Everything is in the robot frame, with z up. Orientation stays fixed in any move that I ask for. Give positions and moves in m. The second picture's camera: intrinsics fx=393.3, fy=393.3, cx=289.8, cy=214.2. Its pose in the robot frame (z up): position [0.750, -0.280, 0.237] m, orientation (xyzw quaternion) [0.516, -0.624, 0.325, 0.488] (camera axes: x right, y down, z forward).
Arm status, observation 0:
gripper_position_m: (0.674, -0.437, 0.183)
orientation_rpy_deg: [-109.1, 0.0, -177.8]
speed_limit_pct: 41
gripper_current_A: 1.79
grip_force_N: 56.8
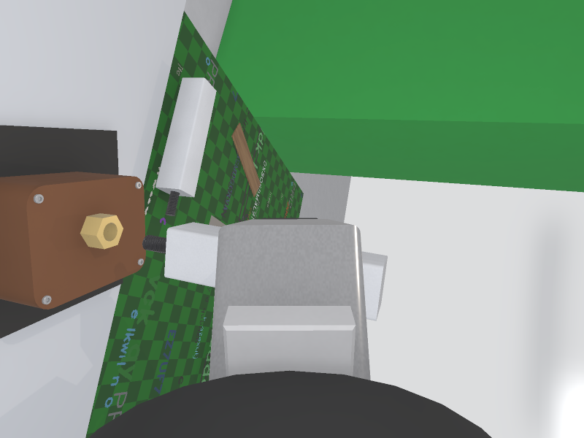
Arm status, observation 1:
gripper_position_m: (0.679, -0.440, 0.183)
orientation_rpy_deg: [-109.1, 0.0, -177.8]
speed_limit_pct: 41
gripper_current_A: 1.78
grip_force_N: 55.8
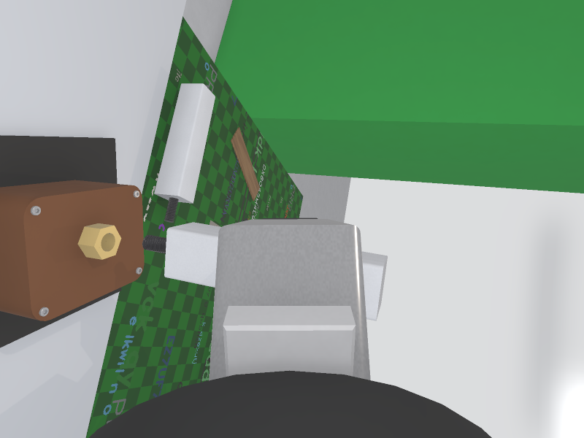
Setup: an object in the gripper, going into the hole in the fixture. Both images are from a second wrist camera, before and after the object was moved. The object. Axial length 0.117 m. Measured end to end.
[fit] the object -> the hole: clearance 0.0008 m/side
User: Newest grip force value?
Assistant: 55.8 N
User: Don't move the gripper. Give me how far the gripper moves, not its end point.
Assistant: (0.000, 0.000, 0.000)
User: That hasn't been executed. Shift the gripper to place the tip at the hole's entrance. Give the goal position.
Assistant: (0.679, -0.434, 0.164)
